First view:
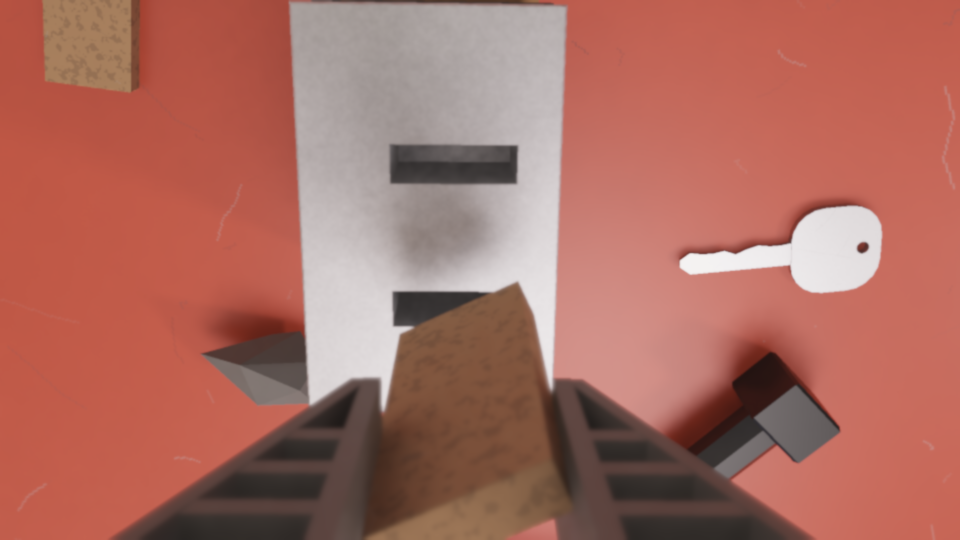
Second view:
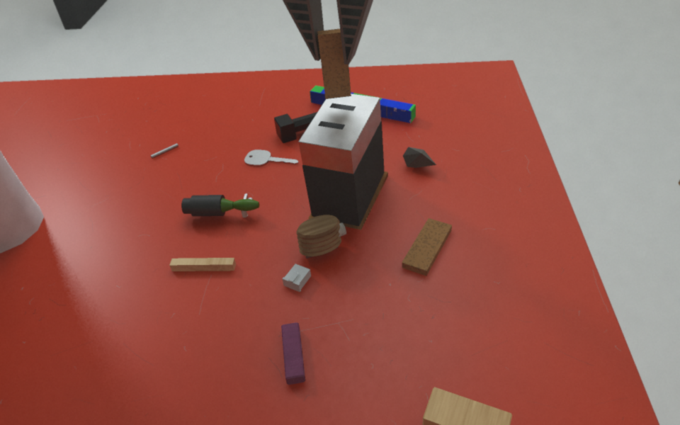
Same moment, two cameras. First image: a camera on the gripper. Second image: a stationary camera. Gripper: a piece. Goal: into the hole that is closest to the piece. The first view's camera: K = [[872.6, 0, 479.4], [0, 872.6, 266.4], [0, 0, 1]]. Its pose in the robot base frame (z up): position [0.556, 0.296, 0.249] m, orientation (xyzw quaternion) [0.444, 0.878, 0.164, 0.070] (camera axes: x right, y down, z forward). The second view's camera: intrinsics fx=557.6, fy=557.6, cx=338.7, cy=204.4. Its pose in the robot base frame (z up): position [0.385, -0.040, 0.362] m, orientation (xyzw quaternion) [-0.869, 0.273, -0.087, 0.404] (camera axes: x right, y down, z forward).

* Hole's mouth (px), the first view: (453,309)
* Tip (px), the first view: (466,323)
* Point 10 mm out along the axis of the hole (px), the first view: (453,327)
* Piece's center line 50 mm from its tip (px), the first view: (466,470)
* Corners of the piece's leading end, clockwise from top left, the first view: (399,333), (518,280), (534,314), (416,366)
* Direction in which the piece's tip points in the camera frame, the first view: [-0.01, -0.29, 0.96]
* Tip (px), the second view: (338,95)
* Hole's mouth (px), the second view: (342,107)
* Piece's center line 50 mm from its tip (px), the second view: (332,44)
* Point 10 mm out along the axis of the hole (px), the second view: (341,97)
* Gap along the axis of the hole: 13.0 mm
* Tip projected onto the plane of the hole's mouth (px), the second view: (339,107)
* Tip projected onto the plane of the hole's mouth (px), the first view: (466,300)
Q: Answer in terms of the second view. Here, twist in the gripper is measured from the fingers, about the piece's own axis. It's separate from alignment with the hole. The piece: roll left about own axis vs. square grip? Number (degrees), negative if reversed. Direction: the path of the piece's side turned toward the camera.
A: -26
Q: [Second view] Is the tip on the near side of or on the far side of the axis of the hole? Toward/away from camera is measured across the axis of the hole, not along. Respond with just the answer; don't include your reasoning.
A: Near side
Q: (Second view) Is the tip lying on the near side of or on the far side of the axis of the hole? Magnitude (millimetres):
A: Near side, 0.7 mm
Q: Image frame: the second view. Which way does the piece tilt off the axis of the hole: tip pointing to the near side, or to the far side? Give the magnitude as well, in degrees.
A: 0°
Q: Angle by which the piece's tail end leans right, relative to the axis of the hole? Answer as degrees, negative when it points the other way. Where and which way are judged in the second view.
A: 1
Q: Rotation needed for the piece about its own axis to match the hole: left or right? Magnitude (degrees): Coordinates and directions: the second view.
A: Left, 26°
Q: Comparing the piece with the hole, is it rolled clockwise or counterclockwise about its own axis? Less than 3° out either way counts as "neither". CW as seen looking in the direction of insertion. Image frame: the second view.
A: Counterclockwise
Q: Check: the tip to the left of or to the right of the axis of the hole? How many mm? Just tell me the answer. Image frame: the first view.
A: Right, 2.4 mm
